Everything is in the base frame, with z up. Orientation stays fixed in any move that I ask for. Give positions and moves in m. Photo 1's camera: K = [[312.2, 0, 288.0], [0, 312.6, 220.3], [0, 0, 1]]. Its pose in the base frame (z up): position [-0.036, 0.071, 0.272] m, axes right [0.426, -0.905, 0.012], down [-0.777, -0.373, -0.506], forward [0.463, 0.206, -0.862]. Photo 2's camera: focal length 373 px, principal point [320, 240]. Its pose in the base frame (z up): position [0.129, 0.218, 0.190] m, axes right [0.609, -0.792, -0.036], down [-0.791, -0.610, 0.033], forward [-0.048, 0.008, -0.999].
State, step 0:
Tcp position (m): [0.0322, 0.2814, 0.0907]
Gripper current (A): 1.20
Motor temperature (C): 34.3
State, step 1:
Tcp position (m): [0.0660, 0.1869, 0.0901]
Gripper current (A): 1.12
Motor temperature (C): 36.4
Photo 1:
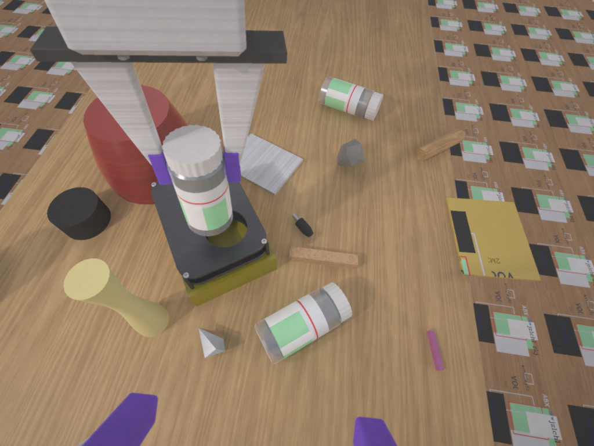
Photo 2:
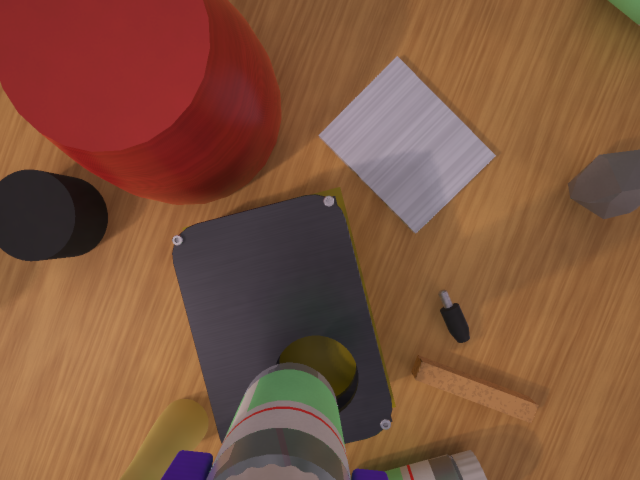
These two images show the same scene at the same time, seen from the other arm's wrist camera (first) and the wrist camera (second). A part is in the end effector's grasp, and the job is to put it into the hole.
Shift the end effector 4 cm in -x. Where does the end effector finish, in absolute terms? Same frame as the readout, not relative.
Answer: [0.0260, 0.1869, 0.0901]
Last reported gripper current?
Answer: 1.12 A
